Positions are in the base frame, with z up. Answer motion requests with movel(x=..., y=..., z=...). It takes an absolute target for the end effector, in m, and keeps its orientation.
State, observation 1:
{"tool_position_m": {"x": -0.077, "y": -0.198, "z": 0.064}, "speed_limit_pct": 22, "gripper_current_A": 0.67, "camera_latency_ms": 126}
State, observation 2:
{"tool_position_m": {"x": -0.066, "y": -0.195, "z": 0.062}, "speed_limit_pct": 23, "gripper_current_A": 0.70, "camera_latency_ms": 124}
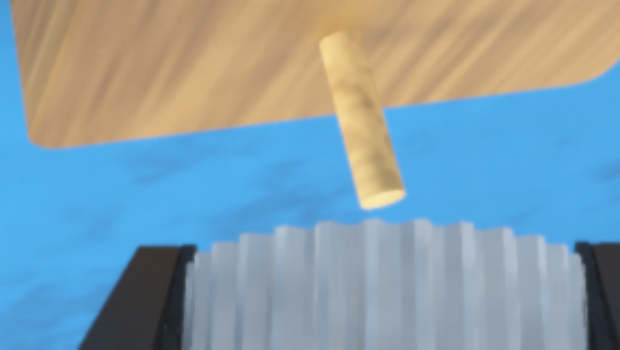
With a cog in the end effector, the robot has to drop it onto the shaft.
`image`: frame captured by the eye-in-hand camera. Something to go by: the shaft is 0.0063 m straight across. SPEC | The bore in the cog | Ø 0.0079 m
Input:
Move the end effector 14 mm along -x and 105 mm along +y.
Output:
movel(x=-0.080, y=-0.090, z=0.062)

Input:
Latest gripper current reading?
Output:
0.70 A

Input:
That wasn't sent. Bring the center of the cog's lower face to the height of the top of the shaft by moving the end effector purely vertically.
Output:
movel(x=-0.066, y=-0.195, z=0.046)

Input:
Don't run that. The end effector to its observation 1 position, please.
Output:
movel(x=-0.077, y=-0.198, z=0.064)
